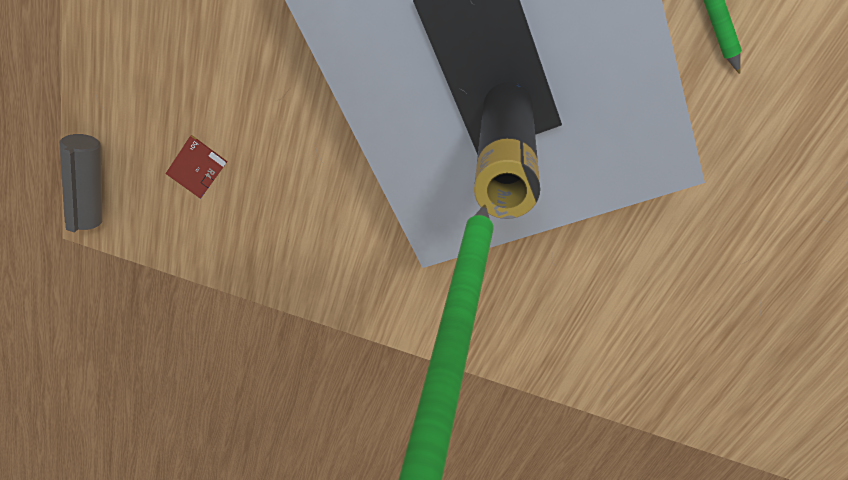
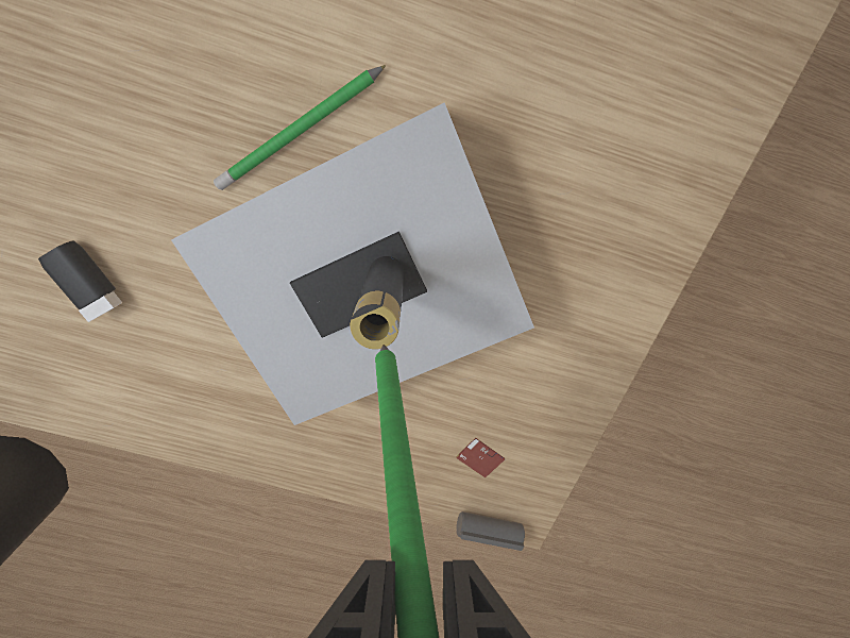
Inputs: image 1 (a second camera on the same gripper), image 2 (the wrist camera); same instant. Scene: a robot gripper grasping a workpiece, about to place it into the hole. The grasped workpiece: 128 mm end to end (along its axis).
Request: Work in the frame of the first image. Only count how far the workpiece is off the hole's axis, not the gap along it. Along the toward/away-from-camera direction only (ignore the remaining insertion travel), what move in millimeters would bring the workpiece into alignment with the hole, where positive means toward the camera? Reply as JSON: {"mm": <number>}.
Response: {"mm": 3.5}
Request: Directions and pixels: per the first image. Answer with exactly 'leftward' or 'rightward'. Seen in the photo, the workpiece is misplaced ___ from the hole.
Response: leftward
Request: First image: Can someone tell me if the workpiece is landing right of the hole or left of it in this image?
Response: It's landing left of it.
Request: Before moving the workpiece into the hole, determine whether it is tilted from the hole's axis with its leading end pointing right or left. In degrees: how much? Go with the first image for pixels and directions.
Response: 5 deg right
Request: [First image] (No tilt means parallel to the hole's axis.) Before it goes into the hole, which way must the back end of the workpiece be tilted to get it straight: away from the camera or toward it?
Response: The back end must be tilted 7° toward the camera.
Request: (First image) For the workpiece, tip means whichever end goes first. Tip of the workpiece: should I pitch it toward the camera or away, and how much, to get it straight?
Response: Away, 7°
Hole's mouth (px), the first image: [506, 190]
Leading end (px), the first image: [484, 205]
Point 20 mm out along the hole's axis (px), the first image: [506, 224]
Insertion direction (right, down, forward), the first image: [0.12, -0.52, 0.85]
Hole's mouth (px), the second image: [374, 327]
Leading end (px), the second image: [383, 345]
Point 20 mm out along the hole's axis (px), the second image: [369, 349]
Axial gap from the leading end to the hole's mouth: 3.3 mm
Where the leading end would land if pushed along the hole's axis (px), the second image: [384, 341]
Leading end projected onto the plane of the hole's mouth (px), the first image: [485, 200]
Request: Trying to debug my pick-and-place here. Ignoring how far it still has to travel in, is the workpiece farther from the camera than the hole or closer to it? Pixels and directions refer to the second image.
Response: Farther
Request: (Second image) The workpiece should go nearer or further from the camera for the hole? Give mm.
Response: Nearer, 5.3 mm.
